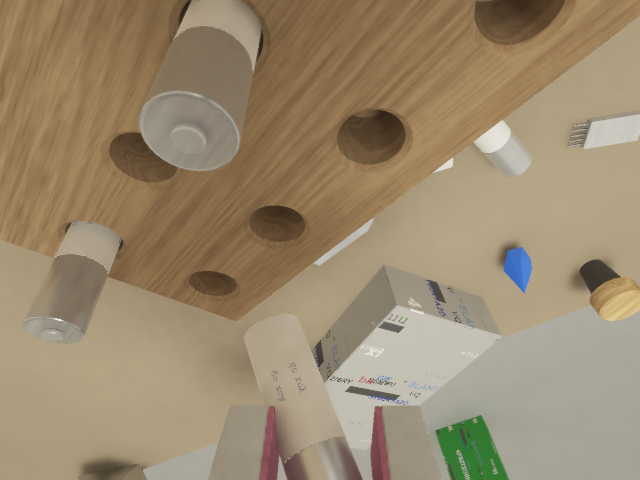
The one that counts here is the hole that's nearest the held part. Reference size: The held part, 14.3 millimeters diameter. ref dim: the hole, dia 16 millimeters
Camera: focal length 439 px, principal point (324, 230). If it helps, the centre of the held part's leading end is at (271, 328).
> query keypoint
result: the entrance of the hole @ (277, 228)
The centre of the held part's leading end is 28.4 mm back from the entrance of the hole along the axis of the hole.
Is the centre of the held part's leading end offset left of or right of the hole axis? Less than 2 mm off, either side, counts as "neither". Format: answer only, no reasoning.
neither

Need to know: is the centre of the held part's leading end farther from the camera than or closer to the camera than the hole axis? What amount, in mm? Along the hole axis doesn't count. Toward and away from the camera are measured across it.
farther, 5.7 mm

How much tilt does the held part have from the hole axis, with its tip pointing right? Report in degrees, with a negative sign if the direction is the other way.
-22

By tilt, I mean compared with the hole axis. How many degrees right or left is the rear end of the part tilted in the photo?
22° right.

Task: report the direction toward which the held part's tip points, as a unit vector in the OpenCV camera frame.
[-0.37, -0.72, 0.59]

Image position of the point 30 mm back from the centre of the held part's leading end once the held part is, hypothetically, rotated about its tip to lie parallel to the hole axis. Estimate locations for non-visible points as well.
(260, 460)

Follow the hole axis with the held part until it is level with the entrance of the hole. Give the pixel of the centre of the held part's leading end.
(279, 241)
